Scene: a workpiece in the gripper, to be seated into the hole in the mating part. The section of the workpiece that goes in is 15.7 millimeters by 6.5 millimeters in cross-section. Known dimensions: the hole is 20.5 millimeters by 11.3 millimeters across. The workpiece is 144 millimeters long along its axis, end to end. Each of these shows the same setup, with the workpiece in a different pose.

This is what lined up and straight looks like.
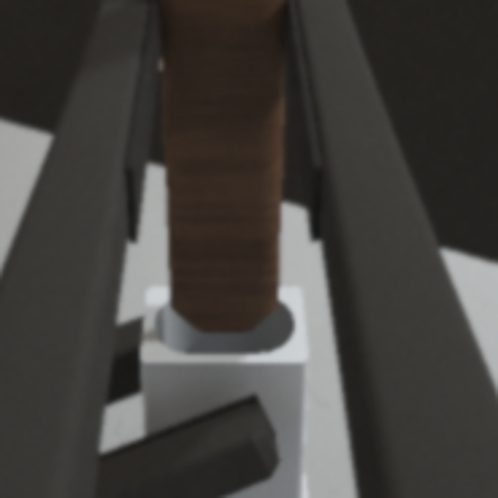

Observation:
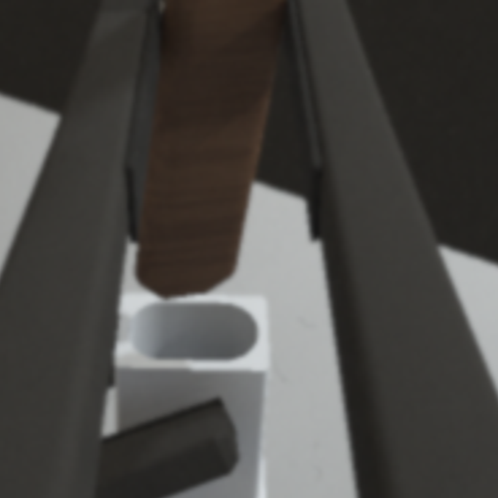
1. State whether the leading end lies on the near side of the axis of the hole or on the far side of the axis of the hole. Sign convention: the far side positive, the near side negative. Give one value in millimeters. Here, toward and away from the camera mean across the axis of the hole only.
-0.8

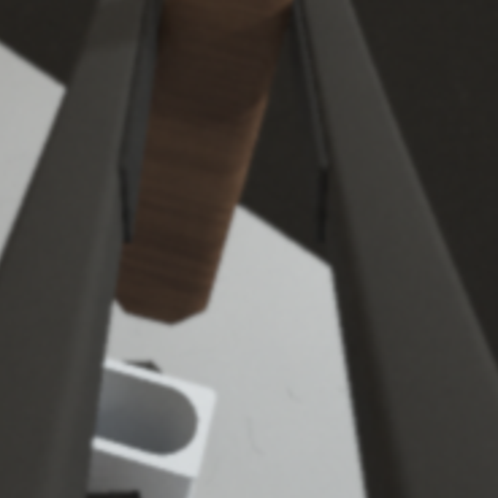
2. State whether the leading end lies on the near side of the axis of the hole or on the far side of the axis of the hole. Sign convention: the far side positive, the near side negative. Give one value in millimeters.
7.2

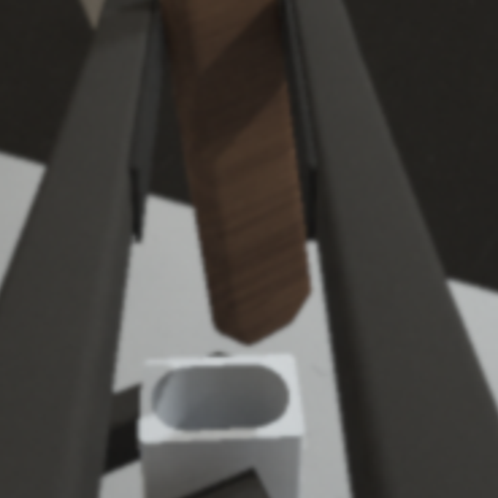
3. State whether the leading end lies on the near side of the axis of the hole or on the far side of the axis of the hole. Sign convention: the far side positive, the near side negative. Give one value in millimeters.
1.1

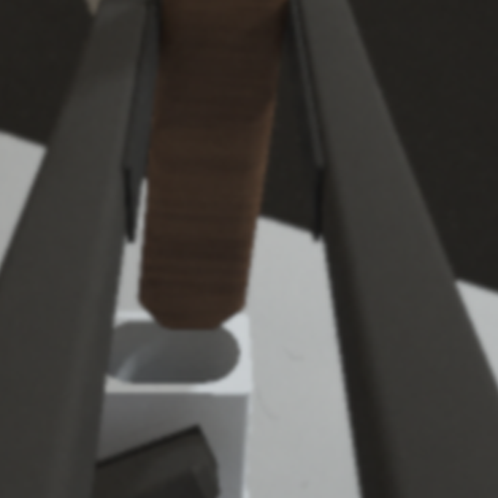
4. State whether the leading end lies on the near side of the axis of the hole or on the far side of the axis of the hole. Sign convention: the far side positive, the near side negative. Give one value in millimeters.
2.6

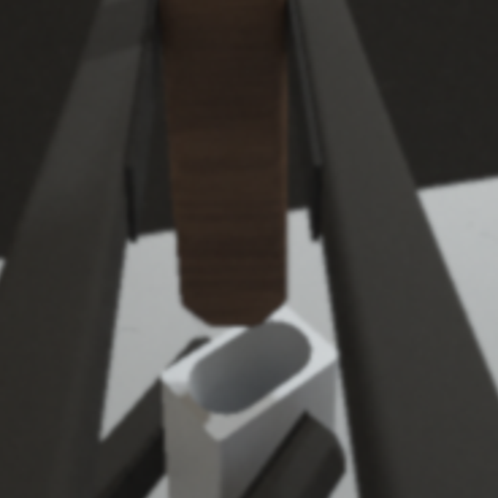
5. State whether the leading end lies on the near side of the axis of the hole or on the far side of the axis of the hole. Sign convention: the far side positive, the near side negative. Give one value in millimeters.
1.0

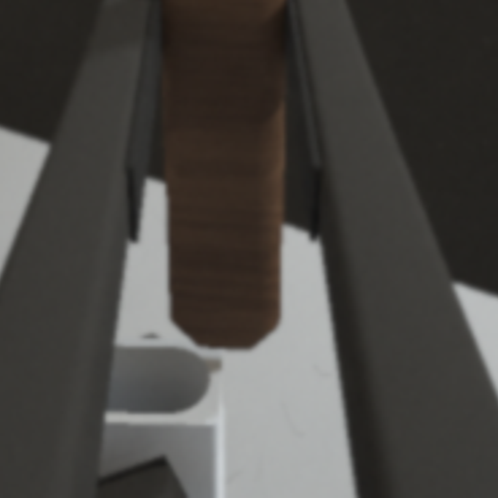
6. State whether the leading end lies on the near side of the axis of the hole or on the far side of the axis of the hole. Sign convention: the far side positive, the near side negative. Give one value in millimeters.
2.3

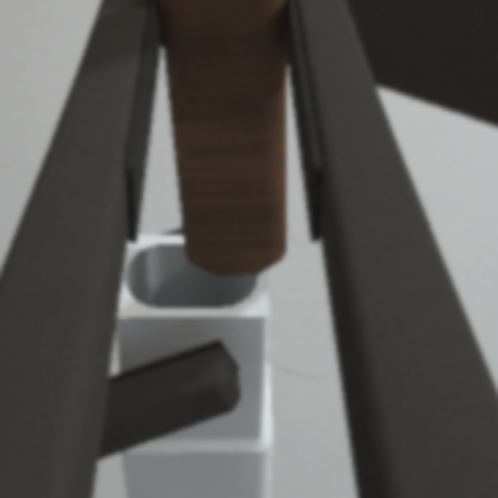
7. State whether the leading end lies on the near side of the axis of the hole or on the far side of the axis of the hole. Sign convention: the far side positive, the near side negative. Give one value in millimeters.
1.4
